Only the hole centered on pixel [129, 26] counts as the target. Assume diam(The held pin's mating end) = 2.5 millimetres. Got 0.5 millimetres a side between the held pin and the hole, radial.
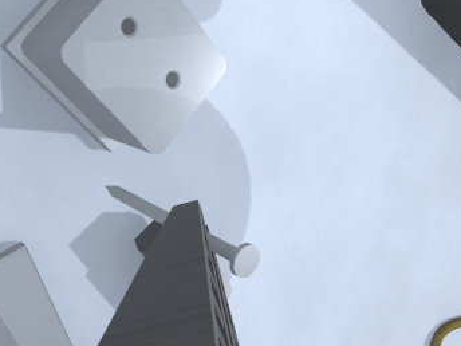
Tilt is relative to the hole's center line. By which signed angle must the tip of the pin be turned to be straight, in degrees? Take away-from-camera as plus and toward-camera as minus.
+2°
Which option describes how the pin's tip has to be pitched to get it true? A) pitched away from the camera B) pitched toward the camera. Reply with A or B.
A
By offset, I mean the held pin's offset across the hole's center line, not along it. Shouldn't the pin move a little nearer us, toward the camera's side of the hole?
No
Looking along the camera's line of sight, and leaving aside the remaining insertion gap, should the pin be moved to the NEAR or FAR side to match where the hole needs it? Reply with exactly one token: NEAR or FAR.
FAR
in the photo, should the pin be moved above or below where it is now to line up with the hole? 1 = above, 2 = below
1
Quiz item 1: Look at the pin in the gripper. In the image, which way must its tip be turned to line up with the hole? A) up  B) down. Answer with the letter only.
B
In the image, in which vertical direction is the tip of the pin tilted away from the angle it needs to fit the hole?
Up
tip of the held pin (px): x=106, y=186
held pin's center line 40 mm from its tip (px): x=230, y=252
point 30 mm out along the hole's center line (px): x=215, y=33
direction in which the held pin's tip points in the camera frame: [-0.61, -0.27, 0.74]
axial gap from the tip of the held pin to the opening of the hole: 0.010 m
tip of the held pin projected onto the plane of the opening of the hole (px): x=84, y=176
